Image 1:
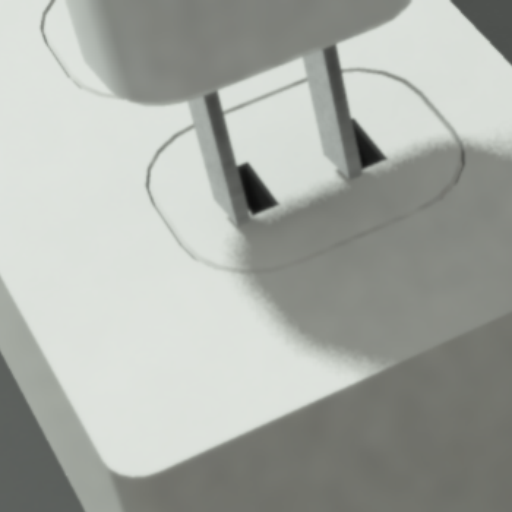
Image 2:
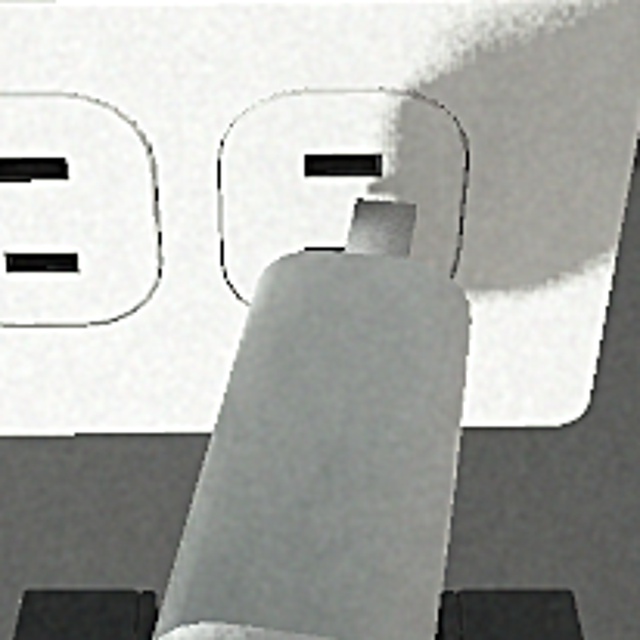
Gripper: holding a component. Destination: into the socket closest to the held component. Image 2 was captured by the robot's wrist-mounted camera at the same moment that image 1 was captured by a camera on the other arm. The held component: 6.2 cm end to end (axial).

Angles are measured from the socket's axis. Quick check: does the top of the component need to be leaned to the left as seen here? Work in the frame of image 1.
No.

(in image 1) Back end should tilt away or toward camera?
toward

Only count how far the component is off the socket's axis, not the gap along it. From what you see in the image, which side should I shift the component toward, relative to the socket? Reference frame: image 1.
The right

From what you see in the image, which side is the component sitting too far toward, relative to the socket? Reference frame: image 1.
The left

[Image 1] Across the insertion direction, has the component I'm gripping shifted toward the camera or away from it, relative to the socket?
It has shifted toward the camera.

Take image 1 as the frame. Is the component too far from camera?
No

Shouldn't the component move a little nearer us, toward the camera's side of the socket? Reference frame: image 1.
No
